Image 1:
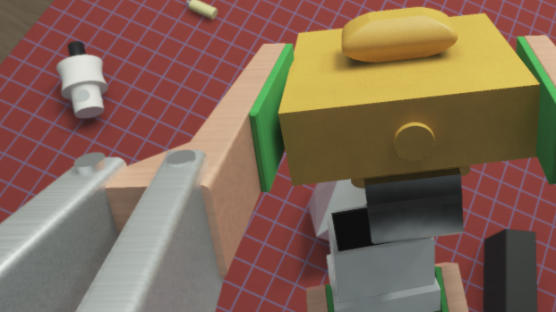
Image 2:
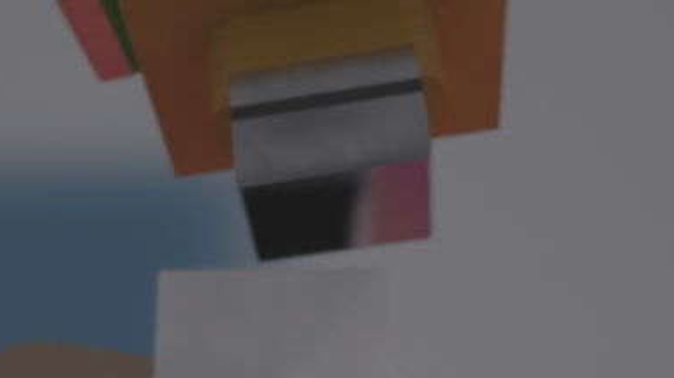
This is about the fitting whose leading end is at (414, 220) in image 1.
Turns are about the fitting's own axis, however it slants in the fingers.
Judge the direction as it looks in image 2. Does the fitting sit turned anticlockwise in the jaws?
No
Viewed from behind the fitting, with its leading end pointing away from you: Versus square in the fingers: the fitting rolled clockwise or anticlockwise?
Anticlockwise
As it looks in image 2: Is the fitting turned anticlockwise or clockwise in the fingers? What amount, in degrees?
Clockwise, 5°
